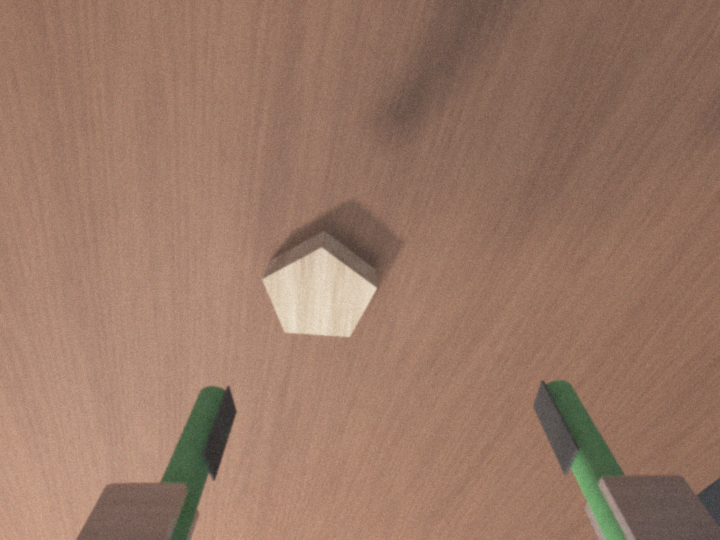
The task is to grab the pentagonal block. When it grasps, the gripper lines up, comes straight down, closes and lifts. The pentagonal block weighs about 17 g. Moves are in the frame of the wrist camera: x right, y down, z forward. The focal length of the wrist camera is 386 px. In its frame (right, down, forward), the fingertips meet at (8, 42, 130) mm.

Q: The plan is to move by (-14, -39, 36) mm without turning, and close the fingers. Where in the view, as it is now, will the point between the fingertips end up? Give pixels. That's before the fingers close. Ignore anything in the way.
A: (345, 278)

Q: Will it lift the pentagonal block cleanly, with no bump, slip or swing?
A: No.

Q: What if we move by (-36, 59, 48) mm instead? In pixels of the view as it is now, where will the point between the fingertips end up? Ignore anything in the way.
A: (298, 489)

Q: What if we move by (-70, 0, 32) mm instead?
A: (213, 371)
